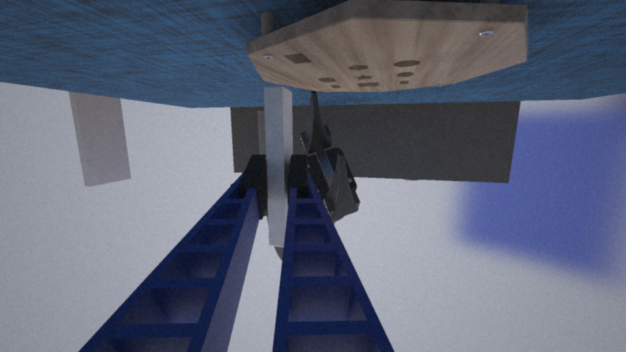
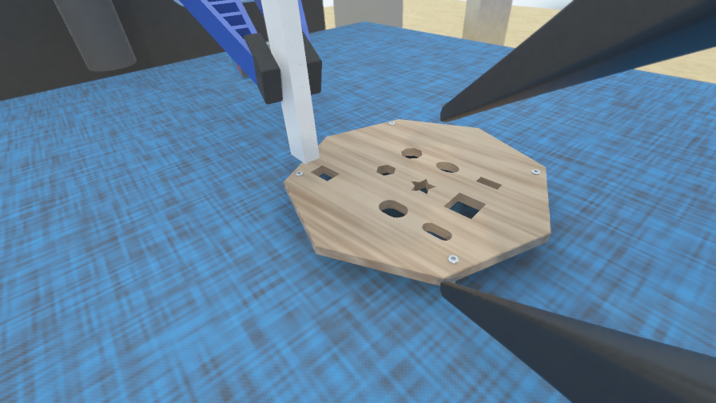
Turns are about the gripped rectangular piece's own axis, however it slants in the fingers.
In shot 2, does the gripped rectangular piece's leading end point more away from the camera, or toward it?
away

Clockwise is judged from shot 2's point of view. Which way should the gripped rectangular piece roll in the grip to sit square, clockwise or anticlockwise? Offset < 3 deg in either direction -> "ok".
clockwise

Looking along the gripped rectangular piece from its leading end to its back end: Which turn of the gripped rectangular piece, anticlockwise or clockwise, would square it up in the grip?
anticlockwise

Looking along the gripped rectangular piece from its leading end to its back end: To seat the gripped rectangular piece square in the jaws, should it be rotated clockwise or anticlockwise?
anticlockwise
